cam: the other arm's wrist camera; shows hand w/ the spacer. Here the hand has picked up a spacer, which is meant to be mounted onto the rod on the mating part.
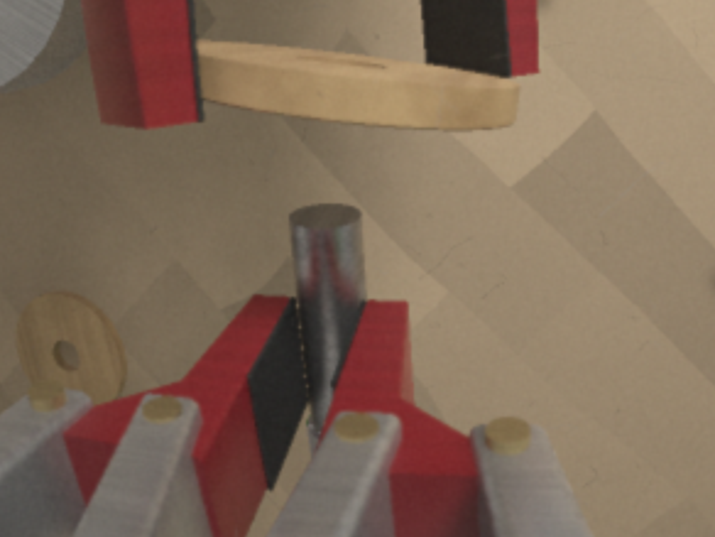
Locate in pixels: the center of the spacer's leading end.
(337, 98)
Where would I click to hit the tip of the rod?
(325, 215)
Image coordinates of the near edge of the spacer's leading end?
(345, 124)
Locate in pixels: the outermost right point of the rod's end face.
(361, 213)
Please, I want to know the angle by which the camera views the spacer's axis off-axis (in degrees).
84
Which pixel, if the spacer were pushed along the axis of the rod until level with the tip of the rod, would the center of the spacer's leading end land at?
(344, 223)
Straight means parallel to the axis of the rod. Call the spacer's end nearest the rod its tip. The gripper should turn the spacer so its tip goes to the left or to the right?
So the tip goes to the right.
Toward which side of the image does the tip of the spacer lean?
Left
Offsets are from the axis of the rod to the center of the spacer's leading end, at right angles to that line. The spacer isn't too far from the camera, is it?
No, it isn't.
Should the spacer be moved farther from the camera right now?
Yes
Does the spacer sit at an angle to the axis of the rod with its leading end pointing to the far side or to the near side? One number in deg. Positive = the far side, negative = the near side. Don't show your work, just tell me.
-5
